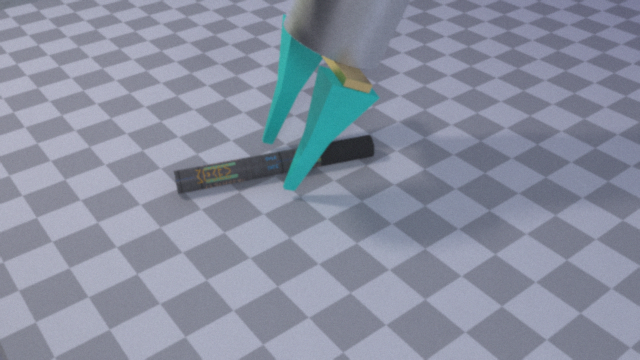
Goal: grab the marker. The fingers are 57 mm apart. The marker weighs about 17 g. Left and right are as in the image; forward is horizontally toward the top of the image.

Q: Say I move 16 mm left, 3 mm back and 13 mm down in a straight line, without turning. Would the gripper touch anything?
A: Yes
